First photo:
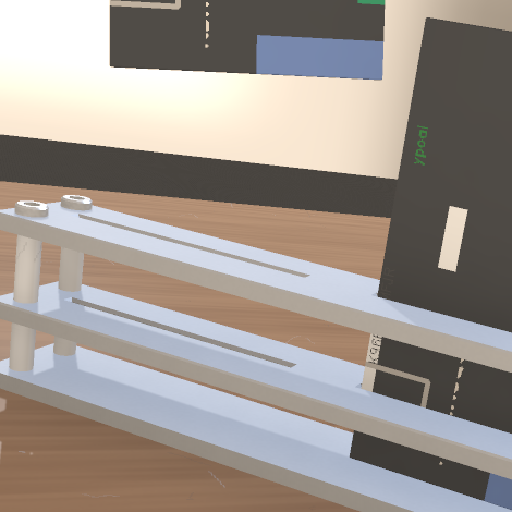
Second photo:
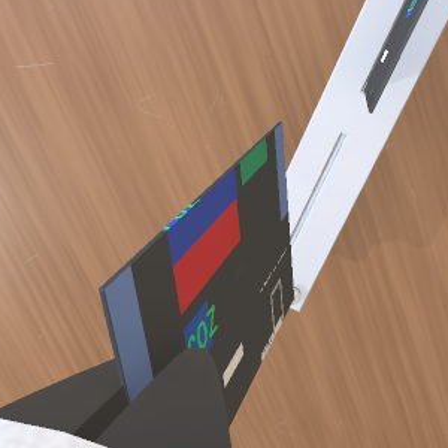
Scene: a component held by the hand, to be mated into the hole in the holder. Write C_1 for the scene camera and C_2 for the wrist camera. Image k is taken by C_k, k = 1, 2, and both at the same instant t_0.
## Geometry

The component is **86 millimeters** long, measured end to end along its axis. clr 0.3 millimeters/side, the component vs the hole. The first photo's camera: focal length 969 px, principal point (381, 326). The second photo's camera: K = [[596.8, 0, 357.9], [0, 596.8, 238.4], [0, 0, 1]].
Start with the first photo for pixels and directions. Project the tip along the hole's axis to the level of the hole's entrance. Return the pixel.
(226, 245)
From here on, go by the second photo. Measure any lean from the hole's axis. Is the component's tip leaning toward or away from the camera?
It's leaning toward the camera.
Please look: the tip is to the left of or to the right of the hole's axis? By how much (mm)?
5.7 mm left
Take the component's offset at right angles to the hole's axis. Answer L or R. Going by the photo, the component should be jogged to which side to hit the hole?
R
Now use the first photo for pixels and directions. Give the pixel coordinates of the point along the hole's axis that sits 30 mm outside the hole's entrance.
(202, 96)
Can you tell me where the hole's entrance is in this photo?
(185, 244)
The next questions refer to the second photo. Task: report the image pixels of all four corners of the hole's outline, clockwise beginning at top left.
(340, 137), (344, 139), (280, 272), (276, 270)
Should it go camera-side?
No.
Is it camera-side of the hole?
Yes.
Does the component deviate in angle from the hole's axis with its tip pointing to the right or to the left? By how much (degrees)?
8 degrees right
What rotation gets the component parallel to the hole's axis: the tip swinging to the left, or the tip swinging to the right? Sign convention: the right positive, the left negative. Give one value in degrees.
-8
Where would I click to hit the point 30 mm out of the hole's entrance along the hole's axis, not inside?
(302, 236)
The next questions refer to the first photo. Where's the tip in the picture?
(248, 73)
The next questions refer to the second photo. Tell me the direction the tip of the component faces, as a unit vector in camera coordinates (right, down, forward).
[0.17, -0.44, 0.88]
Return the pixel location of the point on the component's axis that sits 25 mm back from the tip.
(259, 256)
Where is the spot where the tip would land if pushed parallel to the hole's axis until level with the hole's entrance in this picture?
(298, 184)
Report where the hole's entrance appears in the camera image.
(309, 207)
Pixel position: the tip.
(287, 215)
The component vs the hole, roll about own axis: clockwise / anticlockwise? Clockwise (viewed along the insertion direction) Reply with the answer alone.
Anticlockwise
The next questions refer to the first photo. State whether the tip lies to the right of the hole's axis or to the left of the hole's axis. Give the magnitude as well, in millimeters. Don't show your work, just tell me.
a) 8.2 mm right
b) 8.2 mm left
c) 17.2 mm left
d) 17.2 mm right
a
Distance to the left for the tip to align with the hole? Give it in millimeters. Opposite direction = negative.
8.2
